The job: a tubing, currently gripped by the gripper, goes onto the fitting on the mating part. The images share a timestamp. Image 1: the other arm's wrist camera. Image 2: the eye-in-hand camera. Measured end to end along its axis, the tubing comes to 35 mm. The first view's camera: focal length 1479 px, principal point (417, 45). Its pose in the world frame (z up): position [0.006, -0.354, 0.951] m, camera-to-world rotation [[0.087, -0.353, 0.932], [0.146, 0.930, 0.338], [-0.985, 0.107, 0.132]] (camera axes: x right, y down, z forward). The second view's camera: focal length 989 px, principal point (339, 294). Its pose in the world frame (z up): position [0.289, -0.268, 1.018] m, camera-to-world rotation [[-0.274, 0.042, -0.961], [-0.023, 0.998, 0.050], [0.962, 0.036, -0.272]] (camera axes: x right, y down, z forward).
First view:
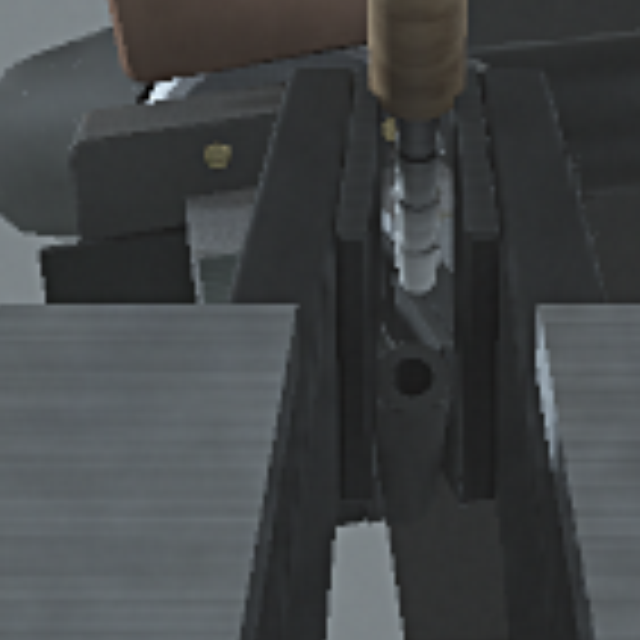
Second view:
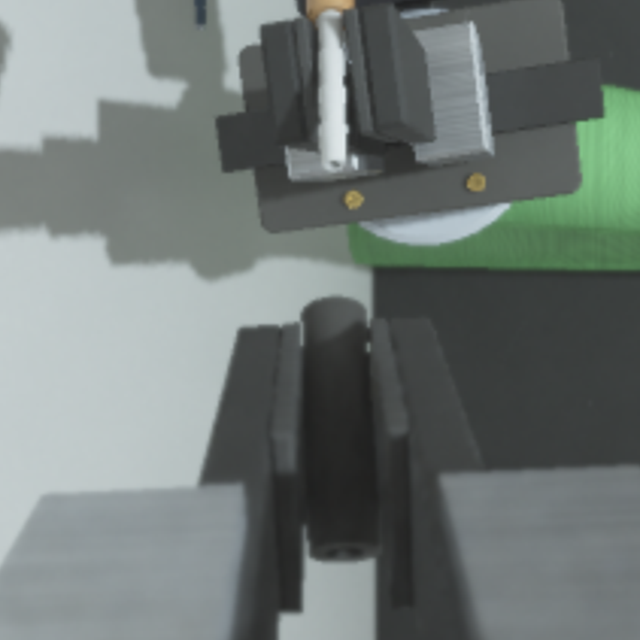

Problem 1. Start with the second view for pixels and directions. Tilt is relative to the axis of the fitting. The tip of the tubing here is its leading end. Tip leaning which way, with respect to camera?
Away from the camera.
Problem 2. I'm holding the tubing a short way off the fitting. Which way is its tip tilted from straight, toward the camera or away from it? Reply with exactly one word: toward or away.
away
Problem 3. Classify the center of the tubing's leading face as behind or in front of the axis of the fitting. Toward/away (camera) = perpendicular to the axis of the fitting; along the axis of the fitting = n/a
In front
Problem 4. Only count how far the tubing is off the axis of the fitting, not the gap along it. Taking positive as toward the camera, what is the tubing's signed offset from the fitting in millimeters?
+5 mm
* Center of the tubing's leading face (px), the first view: (412, 376)
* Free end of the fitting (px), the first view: (417, 277)
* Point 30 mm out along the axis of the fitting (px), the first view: (417, 421)
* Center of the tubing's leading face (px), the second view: (333, 311)
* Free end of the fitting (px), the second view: (333, 164)
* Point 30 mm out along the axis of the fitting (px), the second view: (337, 338)
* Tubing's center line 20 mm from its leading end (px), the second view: (339, 443)
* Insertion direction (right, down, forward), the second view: [-0.02, -0.90, 0.43]
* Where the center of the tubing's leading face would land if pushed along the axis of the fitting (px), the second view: (330, 148)
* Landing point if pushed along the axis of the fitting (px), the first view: (411, 240)
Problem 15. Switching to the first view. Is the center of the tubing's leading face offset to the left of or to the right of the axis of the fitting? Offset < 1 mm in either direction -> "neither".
neither
